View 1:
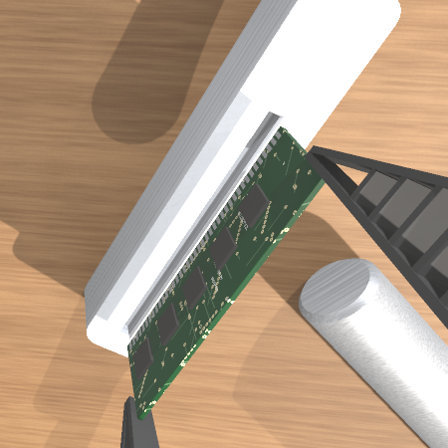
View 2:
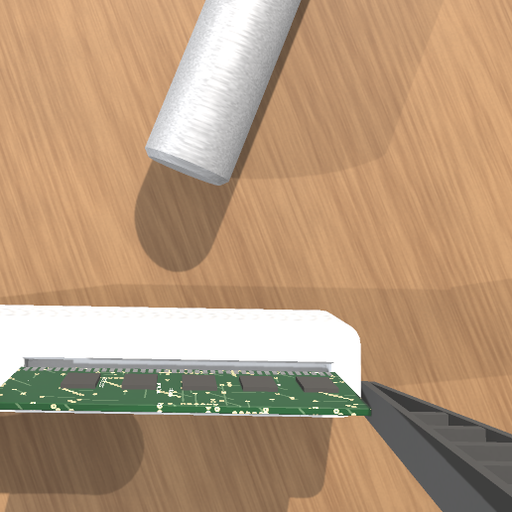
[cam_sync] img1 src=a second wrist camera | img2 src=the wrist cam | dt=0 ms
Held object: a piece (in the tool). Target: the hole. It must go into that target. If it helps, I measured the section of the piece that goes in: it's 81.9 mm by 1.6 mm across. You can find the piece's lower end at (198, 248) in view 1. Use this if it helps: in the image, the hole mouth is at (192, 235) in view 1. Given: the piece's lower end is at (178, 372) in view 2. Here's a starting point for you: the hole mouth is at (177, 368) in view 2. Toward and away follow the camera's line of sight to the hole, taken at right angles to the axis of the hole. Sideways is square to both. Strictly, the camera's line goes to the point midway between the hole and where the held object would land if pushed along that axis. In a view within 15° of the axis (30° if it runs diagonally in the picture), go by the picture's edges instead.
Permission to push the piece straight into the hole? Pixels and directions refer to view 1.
Yes. It's lined up and straight, so push it straight in.
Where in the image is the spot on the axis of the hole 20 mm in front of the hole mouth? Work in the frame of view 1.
(205, 270)
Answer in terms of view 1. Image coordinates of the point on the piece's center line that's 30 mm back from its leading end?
(219, 306)
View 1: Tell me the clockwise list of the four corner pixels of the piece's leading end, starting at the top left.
(275, 131), (280, 134), (134, 343), (129, 341)
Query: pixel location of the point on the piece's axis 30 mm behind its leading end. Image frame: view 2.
(177, 405)
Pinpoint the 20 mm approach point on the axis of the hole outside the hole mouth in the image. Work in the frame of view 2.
(177, 387)
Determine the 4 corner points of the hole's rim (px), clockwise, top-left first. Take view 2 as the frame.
(24, 359), (331, 364), (331, 377), (23, 372)
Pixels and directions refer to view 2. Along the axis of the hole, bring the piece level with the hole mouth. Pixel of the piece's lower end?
(178, 366)
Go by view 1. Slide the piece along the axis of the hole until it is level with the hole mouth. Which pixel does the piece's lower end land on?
(193, 236)
